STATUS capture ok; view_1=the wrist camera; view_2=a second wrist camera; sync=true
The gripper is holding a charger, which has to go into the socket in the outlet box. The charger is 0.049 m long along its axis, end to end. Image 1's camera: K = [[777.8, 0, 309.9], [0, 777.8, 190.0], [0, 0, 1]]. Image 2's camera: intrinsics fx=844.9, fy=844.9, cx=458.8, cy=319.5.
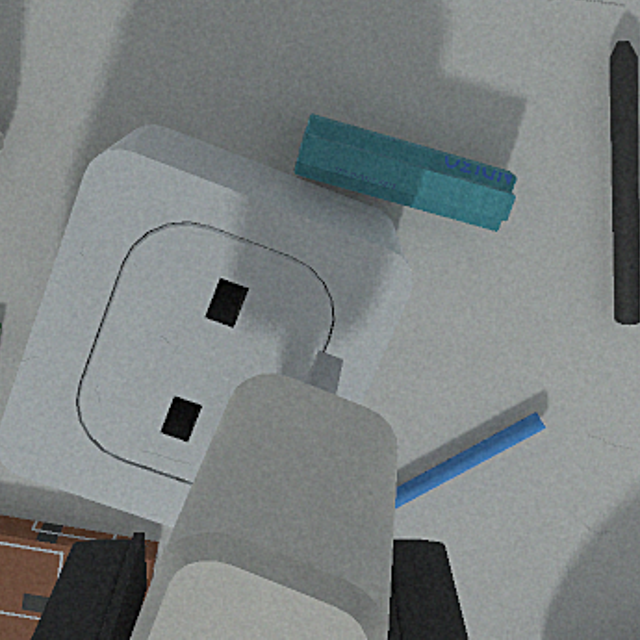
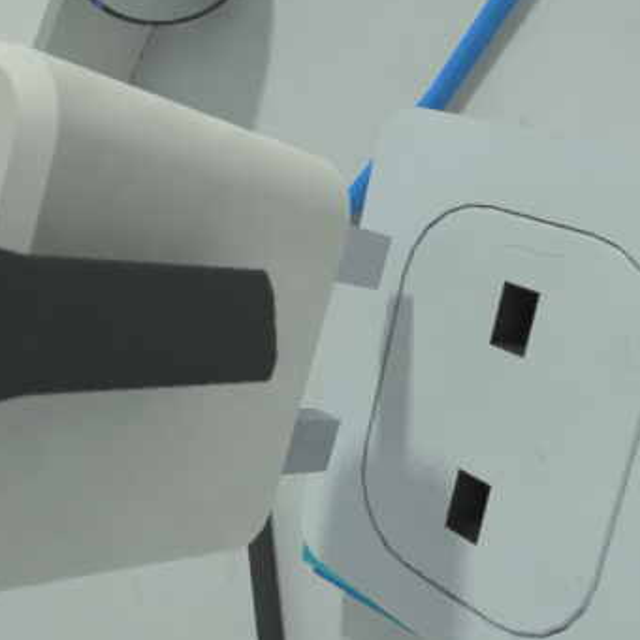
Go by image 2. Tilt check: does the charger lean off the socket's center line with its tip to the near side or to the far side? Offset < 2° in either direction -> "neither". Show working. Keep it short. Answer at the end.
If it were straight, the charger would be seen about 48° from end-on
It's seen about 40° from end-on
Its rear end leans 48 - 40 = 8° to the near side, so its tip points to the far side
Answer: Far side

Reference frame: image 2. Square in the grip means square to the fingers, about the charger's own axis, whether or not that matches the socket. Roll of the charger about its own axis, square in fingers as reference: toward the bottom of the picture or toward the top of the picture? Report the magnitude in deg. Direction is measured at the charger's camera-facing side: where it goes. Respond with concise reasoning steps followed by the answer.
Across its tip, its midline runs from (317, 464) to (382, 234)
Square in the fingers, that would run from (348, 473) to (350, 232)
So it's rolled about 20° toward the bottom of the picture
Answer: Down, 20°

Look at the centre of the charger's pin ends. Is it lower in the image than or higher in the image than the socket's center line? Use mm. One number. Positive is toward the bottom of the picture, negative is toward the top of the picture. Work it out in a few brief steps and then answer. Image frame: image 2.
Tip at (349, 350), socket at (490, 414)
Gap along the axis ≈ 5.9 mm
Pushed straight in, it lands at (385, 349)
Its miss has a component of 72.0 px toward the top of the picture
Scale that way ≈ 8.62 px/mm
Offset = 72.0 / 8.62 = 8.4 mm
Answer: -8.4

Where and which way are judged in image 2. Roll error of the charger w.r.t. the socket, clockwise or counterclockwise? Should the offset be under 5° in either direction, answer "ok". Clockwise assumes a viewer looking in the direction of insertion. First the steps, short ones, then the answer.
Across its tip, its midline runs from (317, 464) to (382, 234)
Matched to the socket, that would run from (315, 463) to (384, 235)
So it's rolled about 1° counterclockwise
Answer: ok

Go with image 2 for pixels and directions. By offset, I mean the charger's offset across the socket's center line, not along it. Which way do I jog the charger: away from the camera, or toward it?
toward

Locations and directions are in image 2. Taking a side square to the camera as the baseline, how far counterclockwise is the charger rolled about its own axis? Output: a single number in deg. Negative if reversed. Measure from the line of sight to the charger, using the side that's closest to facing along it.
-13

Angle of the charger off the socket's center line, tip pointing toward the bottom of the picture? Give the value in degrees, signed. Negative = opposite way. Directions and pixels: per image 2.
4
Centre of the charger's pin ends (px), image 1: (300, 426)
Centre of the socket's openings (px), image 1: (203, 362)
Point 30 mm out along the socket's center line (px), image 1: (171, 468)
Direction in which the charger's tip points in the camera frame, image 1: [0.14, -0.30, 0.94]
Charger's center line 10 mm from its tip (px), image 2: (289, 344)
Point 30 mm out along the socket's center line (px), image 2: (266, 442)
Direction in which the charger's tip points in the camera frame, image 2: [0.54, 0.09, 0.84]
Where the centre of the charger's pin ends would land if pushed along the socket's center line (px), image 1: (301, 407)

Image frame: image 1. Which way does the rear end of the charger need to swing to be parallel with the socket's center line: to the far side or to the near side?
Near side

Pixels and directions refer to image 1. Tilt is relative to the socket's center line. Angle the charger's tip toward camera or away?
away
